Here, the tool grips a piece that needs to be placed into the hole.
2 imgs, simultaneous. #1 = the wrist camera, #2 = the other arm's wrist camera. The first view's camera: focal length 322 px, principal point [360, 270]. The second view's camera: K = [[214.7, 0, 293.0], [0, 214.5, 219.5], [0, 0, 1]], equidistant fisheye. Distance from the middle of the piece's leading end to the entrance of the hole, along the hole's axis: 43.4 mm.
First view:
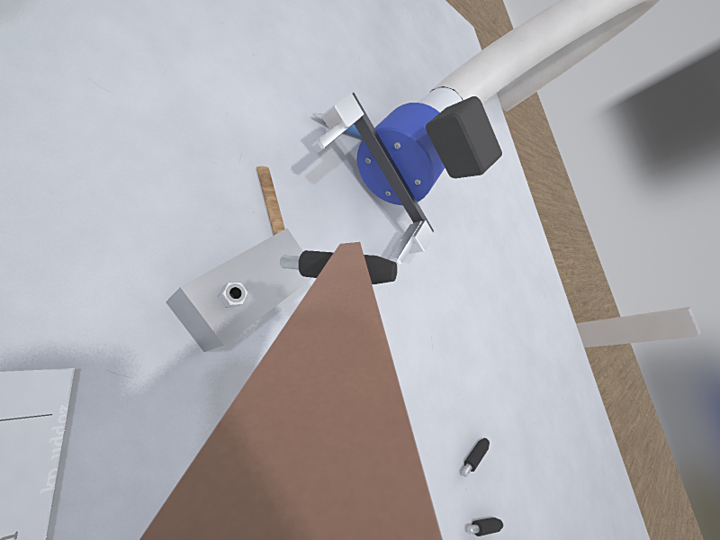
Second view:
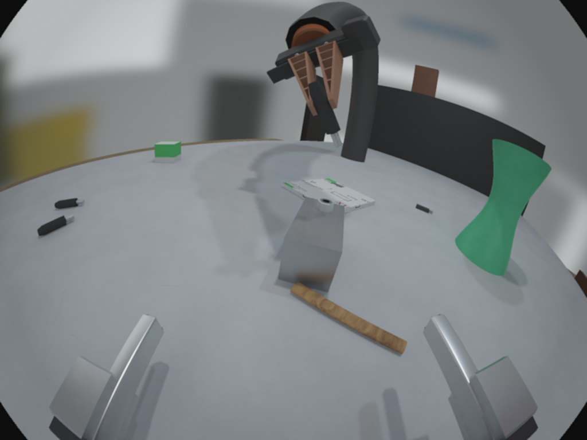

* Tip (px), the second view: [338, 146]
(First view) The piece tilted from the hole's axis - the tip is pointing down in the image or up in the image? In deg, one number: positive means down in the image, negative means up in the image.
-13
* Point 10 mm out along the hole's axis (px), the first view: [243, 288]
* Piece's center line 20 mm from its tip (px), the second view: [328, 119]
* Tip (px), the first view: [282, 261]
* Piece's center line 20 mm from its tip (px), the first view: [326, 265]
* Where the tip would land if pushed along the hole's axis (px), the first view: [242, 287]
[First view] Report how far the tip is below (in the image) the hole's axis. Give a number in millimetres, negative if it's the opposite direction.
-3.3
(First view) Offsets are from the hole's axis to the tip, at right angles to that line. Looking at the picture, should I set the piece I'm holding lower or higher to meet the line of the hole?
lower
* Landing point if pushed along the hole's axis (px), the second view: [326, 203]
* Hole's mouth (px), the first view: [235, 293]
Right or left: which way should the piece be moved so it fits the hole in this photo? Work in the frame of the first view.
left
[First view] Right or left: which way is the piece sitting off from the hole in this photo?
right
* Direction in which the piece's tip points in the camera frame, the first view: [-0.91, -0.09, 0.39]
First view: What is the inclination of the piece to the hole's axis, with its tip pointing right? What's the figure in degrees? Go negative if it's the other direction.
-29
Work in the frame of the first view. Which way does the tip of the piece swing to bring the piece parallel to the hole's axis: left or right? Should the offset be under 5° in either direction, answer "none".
Right
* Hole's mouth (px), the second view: [326, 201]
